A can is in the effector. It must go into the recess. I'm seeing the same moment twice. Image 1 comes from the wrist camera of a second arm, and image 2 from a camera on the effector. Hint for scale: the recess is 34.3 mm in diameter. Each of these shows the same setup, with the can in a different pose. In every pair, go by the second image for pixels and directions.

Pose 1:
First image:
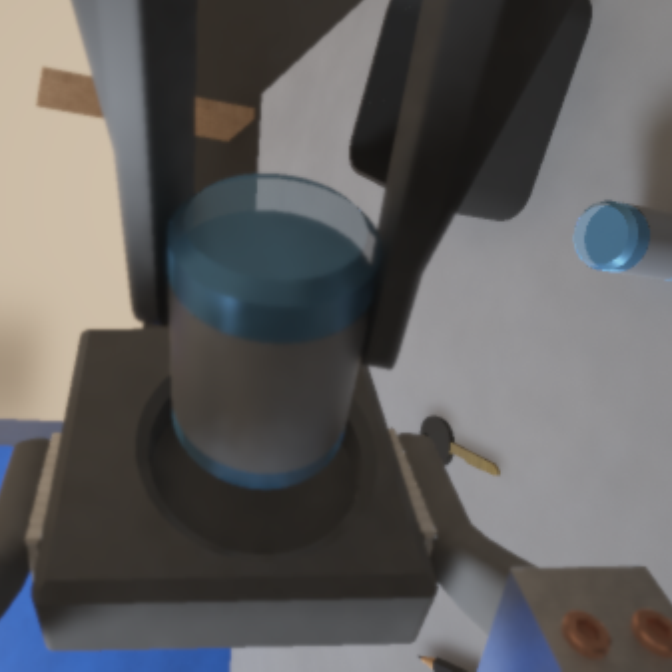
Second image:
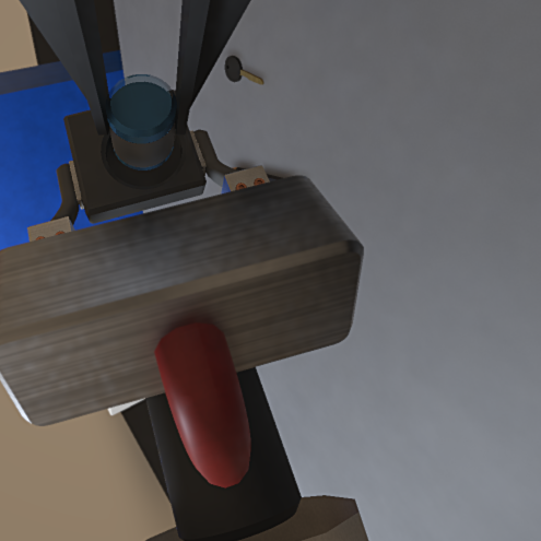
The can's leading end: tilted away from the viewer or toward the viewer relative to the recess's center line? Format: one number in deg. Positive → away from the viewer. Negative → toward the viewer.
0.0

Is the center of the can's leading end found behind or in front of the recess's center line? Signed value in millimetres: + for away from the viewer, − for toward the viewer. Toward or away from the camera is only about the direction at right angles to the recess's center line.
0

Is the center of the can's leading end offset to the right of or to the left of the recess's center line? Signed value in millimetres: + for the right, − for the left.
0

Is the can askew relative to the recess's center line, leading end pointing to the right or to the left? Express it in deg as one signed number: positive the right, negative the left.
0.0

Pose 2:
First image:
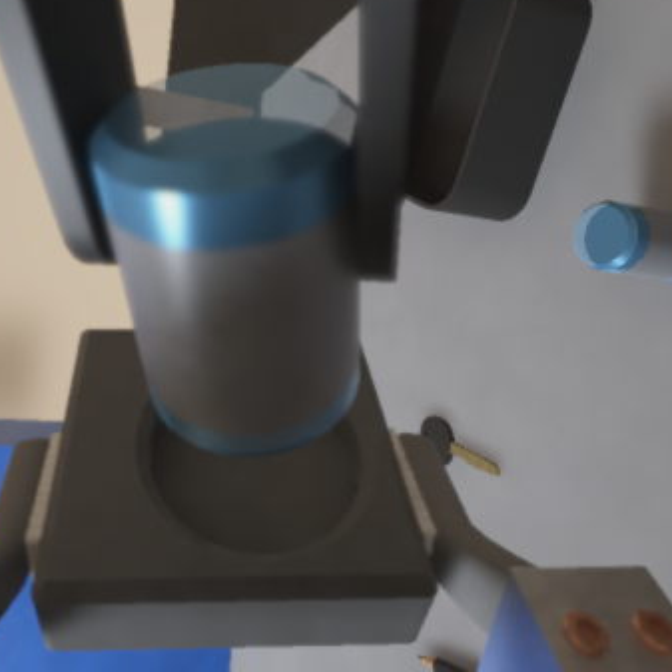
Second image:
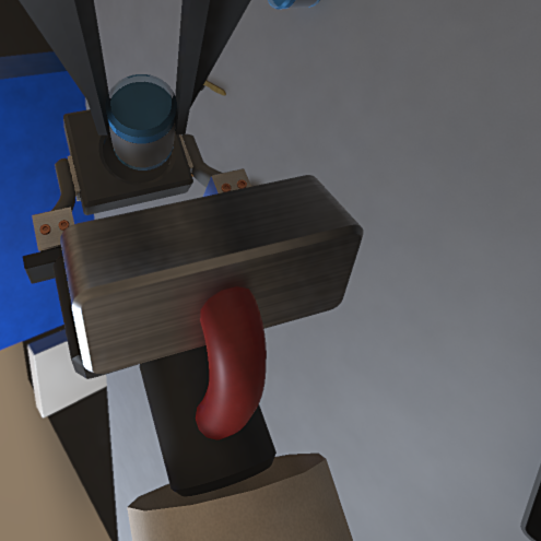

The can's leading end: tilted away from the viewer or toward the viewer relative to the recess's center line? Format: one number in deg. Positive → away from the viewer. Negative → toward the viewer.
2.2

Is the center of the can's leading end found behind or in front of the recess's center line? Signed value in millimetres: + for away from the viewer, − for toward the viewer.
-8

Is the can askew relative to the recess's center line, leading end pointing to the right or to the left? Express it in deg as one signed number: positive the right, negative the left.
7.6

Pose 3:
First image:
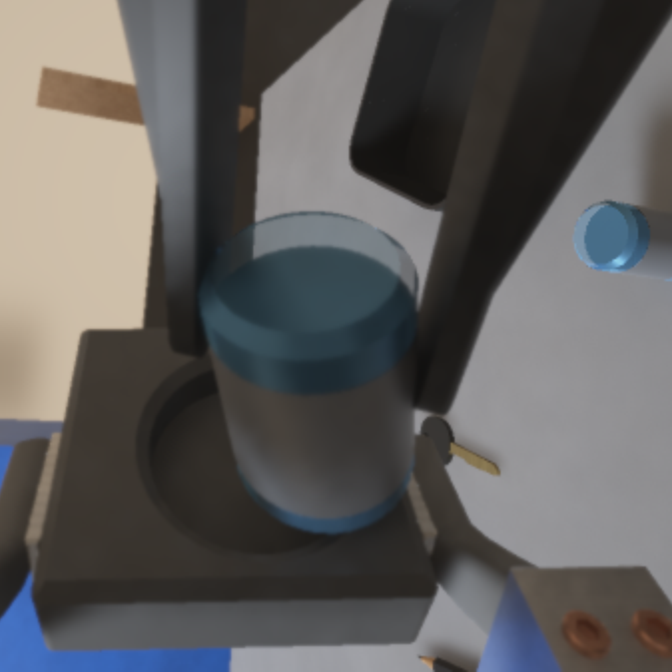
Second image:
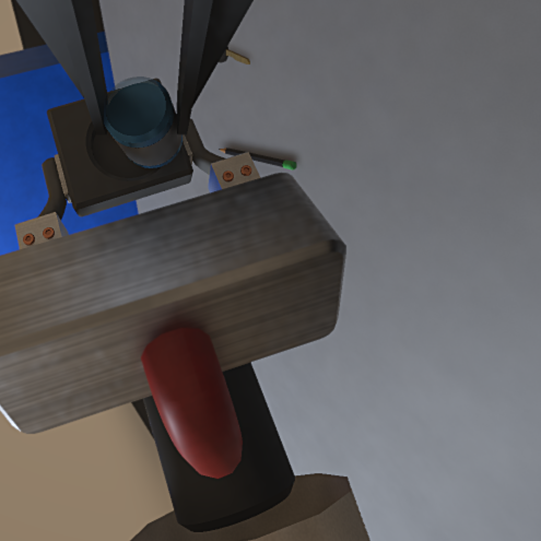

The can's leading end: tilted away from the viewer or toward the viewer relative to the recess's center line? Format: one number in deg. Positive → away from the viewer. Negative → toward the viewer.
1.9

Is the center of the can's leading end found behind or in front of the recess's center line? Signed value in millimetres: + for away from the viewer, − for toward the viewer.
-2

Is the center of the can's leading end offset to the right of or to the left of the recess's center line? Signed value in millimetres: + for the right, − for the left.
11

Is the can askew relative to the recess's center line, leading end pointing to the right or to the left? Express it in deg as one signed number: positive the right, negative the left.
10.0
